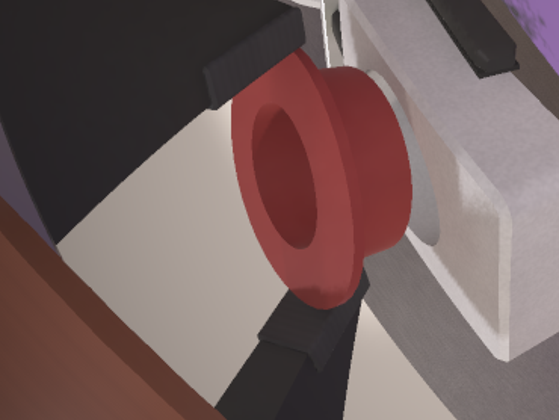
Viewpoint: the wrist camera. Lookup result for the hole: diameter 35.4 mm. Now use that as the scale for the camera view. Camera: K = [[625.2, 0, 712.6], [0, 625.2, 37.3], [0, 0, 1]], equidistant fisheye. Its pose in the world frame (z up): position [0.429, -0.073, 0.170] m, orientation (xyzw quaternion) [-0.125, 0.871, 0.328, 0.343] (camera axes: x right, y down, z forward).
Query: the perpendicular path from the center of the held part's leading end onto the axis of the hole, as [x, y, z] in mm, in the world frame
[-1.3, 2.2, 0.7]

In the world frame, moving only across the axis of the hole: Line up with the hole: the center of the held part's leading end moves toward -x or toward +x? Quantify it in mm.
-x, 1.3 mm

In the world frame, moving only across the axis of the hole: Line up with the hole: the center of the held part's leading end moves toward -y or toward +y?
+y

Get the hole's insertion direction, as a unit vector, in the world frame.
[0.00, 0.29, -0.96]

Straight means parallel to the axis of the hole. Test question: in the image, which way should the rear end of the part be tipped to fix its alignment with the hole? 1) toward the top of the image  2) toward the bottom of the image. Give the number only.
2

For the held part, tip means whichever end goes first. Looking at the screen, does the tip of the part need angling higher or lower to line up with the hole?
Higher

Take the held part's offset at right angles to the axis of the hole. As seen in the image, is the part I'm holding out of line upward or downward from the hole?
upward

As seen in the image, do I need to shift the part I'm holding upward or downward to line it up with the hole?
downward

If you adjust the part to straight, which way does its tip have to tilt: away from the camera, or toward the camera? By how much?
Toward the camera, 20 degrees

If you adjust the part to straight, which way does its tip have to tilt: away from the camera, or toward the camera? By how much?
Toward the camera, 20 degrees
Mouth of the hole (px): [395, 159]
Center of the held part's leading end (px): [356, 159]
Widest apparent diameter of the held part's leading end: 188 px
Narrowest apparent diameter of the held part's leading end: 91 px
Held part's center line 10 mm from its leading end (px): [311, 170]
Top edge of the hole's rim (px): [365, 71]
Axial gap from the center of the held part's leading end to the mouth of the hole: 7.6 mm
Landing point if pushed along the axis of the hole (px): [391, 146]
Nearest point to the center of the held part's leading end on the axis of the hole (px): [360, 172]
